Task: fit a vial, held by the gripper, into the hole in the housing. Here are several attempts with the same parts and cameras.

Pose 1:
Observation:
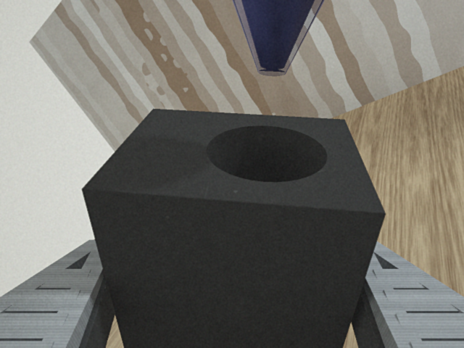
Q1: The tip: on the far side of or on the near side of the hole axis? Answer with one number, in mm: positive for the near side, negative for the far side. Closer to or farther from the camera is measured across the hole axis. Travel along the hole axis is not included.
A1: 0.0
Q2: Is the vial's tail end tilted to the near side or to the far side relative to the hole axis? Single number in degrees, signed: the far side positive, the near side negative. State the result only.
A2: 0
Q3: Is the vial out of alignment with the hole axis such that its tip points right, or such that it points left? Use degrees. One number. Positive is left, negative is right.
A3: 0
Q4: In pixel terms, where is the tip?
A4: (271, 72)

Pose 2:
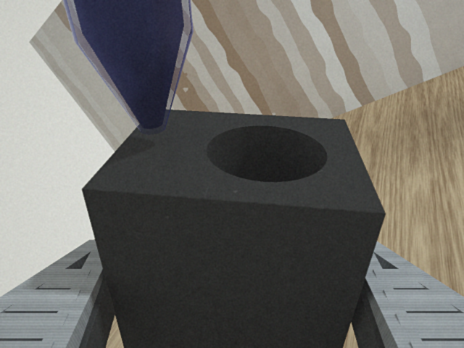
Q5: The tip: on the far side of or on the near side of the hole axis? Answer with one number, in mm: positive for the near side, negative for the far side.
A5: -2.6
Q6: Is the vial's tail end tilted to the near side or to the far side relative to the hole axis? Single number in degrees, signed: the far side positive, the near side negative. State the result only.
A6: -1
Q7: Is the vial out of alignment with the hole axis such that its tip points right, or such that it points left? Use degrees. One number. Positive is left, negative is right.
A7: -3
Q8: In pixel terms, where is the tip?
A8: (152, 129)

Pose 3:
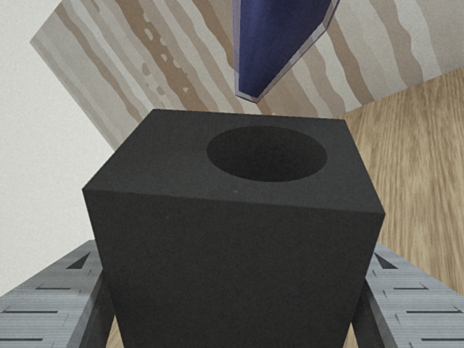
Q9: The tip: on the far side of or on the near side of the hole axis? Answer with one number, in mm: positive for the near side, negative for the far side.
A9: -5.3
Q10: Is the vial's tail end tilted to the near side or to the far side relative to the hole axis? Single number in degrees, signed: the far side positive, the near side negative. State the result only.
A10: 16
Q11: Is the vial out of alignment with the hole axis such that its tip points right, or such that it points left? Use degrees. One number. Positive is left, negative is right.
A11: 19
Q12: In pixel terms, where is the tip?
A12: (246, 99)

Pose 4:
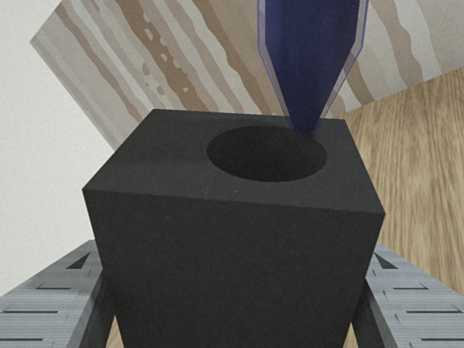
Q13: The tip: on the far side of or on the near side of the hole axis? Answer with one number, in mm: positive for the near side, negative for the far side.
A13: -6.4
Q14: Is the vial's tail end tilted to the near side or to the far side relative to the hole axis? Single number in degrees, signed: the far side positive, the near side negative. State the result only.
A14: 3
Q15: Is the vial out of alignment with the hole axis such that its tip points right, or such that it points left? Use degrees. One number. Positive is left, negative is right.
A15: -4
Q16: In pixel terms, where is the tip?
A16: (303, 133)

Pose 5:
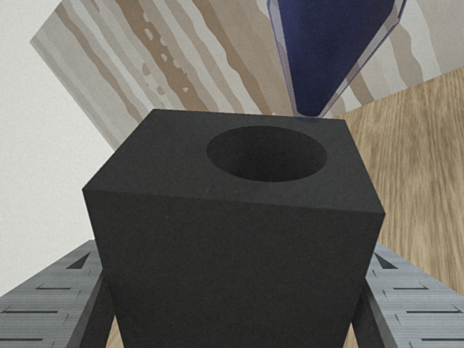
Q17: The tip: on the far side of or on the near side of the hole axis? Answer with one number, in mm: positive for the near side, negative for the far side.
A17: 0.7
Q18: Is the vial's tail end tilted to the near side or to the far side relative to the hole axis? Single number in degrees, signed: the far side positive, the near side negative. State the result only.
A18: -4
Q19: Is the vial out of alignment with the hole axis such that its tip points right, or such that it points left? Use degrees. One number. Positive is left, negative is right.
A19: 4
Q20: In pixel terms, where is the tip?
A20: (307, 116)

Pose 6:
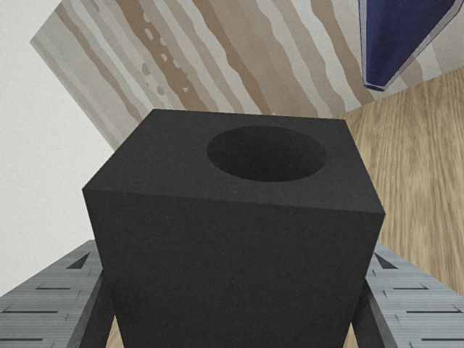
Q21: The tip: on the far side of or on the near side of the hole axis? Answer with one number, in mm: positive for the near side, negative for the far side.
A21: -17.6
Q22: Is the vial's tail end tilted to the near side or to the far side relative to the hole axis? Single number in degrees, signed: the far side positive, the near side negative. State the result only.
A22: 4
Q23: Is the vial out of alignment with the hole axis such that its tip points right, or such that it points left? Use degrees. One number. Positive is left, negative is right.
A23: 8
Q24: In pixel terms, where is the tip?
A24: (373, 88)

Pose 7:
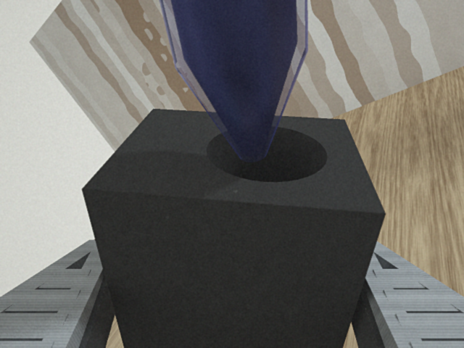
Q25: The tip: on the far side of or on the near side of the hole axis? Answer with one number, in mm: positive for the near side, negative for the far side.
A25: 5.4
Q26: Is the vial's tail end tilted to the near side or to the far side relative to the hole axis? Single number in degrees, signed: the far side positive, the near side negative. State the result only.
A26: -5
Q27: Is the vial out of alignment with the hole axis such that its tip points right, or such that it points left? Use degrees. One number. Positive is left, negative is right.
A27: -8
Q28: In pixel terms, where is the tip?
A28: (252, 154)

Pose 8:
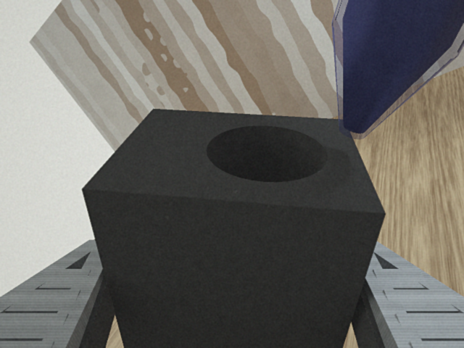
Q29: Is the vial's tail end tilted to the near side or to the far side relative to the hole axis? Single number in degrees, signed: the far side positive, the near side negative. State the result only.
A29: -3
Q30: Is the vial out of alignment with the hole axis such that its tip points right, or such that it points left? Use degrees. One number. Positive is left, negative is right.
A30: 9
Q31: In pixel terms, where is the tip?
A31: (352, 132)
